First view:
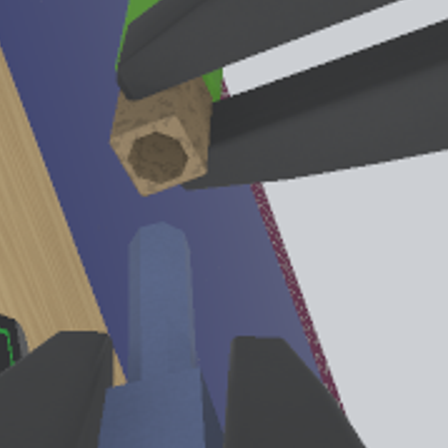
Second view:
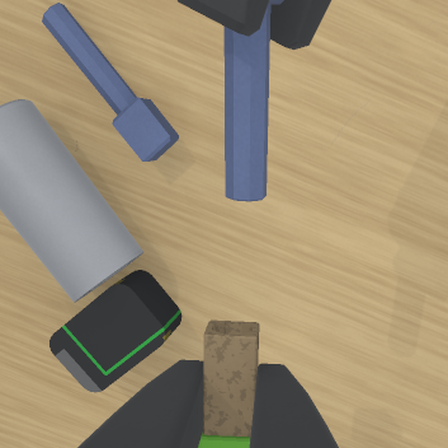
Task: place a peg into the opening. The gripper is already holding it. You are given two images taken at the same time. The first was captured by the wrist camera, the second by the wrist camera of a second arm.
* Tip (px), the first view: (159, 245)
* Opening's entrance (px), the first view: (158, 158)
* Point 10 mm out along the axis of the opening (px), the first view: (153, 191)
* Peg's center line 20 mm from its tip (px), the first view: (161, 331)
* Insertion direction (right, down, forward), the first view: [0.00, -0.65, 0.76]
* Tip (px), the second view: (245, 197)
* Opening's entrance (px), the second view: (232, 328)
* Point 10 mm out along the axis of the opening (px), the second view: (233, 285)
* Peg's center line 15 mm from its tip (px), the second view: (246, 120)
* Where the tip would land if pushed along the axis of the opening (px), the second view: (242, 333)
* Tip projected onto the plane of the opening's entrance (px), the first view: (173, 137)
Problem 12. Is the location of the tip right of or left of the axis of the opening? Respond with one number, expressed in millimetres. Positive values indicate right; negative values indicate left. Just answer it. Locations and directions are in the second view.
2
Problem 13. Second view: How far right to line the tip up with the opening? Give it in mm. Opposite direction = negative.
-2
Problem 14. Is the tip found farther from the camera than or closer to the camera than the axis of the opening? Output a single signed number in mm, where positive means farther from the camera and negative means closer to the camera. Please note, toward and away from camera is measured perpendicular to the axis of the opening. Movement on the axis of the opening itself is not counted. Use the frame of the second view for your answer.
-4
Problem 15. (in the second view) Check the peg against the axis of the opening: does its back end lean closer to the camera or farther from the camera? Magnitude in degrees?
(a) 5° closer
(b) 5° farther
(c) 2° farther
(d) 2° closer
a
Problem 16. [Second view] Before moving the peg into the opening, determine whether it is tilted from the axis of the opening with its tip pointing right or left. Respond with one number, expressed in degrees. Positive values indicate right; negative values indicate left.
1
